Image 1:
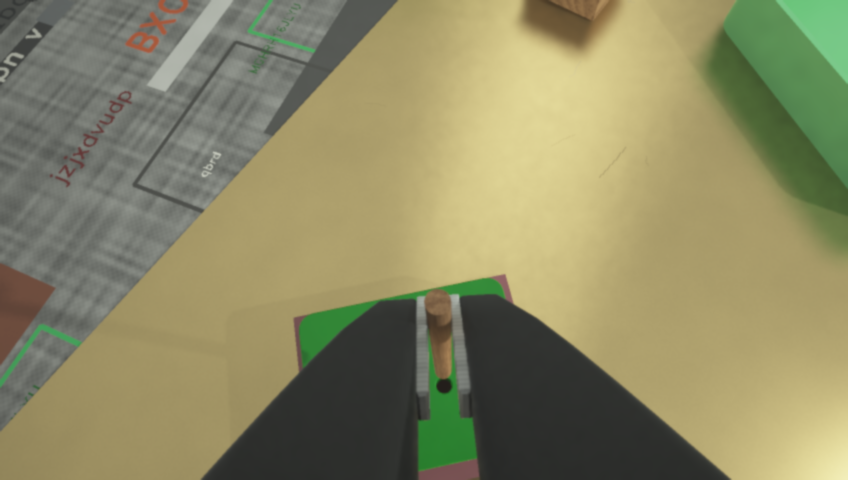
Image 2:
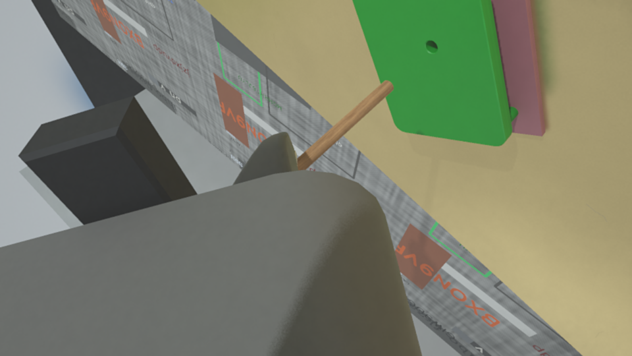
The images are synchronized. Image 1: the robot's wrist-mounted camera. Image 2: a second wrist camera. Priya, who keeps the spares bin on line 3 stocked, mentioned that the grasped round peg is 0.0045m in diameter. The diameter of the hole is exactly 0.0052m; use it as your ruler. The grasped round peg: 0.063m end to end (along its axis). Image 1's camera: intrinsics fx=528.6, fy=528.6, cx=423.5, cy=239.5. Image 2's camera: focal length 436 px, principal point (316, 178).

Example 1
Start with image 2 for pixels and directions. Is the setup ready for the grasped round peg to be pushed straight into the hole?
Yes. It's lined up and straight, so push it straight in.
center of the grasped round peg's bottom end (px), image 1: (443, 370)
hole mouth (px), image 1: (443, 385)
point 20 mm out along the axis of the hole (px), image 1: (443, 374)
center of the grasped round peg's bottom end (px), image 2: (388, 85)
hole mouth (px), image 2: (431, 47)
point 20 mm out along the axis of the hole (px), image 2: (400, 74)
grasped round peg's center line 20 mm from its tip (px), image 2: (352, 118)
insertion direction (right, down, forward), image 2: [0.67, -0.62, 0.41]
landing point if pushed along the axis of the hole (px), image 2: (431, 47)
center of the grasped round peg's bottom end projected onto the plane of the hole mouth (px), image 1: (443, 385)
